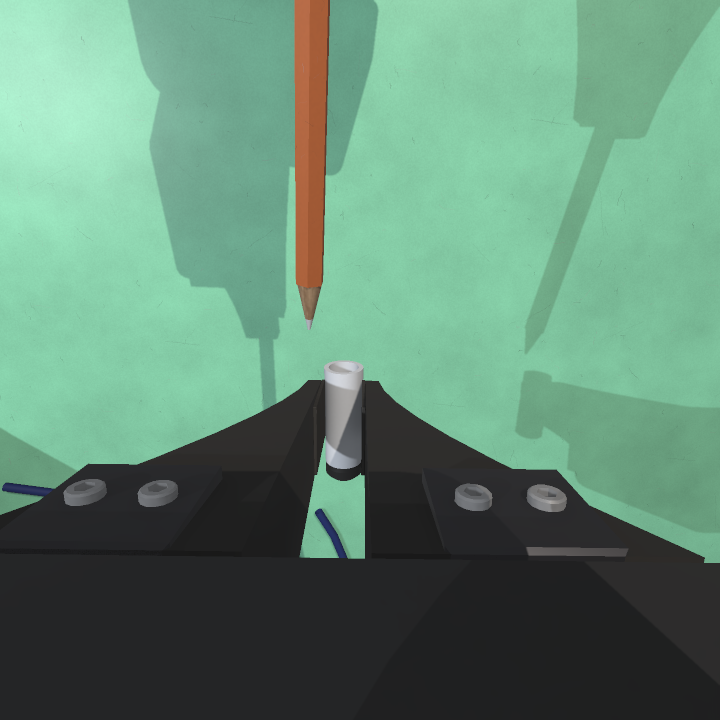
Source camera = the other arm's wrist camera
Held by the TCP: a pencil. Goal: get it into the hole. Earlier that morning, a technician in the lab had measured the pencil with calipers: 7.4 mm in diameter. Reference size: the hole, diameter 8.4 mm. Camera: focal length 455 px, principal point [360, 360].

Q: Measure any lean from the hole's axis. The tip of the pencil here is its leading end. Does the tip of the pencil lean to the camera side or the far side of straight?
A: It leans to the far side, by 9°.
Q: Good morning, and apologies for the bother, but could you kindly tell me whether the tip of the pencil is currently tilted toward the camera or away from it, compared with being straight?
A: Away
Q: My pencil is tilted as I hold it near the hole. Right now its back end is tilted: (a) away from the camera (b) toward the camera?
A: b
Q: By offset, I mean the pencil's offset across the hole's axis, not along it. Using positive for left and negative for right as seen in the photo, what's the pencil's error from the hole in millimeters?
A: +9 mm
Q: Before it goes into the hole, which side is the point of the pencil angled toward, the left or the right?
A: It's angled toward the left.
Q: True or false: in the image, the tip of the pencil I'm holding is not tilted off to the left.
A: False
